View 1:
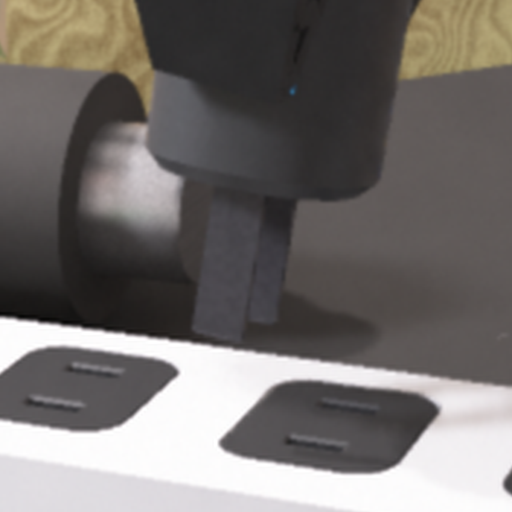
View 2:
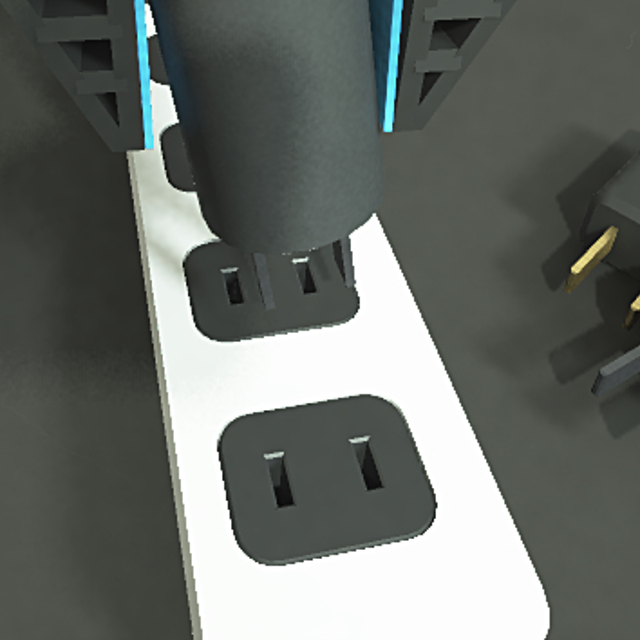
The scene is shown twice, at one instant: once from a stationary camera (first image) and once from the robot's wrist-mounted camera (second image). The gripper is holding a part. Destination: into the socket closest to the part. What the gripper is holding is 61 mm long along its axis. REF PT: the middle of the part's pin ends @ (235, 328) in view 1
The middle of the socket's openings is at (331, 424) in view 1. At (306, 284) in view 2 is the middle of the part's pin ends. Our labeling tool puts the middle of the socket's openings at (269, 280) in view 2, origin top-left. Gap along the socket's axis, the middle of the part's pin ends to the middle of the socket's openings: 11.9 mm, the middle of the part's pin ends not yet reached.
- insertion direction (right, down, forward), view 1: [0.03, 0.90, 0.43]

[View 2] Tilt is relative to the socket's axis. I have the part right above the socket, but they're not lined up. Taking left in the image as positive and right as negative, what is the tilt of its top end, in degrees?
11°

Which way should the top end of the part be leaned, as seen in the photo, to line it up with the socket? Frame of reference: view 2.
Right

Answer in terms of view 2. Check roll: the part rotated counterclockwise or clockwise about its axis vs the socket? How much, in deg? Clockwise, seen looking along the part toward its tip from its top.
counterclockwise, 1°
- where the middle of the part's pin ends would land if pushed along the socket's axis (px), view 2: (301, 334)

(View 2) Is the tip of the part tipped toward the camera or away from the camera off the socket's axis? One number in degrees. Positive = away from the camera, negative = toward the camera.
-3

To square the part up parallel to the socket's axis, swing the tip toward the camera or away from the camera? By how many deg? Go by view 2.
away, 3°
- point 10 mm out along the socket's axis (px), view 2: (272, 239)
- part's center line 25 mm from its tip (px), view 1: (268, 123)

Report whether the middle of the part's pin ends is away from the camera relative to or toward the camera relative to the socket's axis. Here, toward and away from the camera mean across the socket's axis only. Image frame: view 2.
toward
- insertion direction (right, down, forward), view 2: [-0.03, 0.80, 0.60]
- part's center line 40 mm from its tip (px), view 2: (267, 64)

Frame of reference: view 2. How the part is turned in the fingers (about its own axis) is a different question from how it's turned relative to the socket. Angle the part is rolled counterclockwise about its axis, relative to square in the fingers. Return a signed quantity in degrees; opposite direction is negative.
+5
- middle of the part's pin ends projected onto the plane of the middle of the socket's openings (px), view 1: (234, 418)
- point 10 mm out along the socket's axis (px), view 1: (333, 348)
